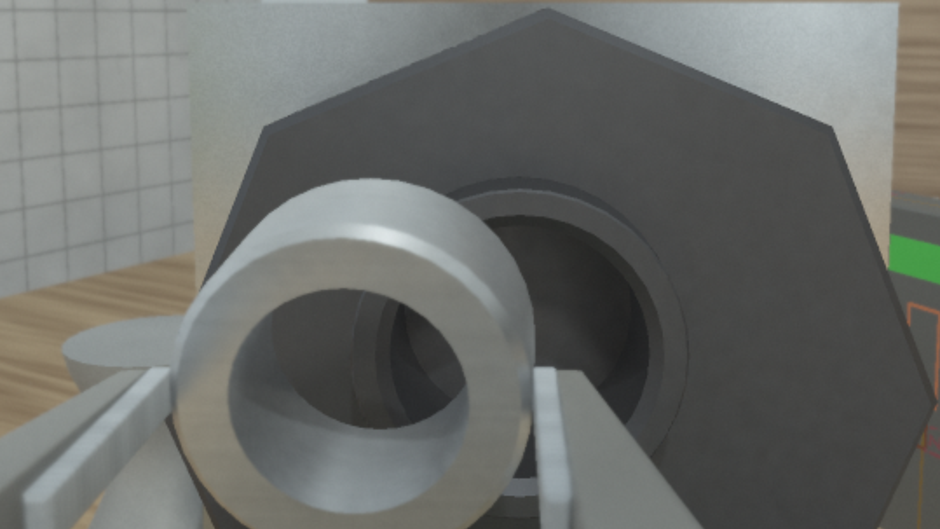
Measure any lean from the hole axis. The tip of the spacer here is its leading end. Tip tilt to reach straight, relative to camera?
6° away from the camera.

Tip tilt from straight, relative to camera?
6° toward the camera.

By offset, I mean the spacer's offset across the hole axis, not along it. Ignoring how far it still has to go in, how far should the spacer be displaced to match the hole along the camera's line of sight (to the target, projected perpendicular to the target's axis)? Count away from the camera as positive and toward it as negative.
+10.5 mm

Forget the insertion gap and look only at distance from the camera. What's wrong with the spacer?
Too close to the camera.

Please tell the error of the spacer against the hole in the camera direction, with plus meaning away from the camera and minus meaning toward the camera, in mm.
-10.5 mm

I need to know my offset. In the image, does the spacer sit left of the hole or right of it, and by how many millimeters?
Left of it, 19.6 mm

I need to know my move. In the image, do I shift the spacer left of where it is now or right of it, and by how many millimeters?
Right of it, 19.6 mm

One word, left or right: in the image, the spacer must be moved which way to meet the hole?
right
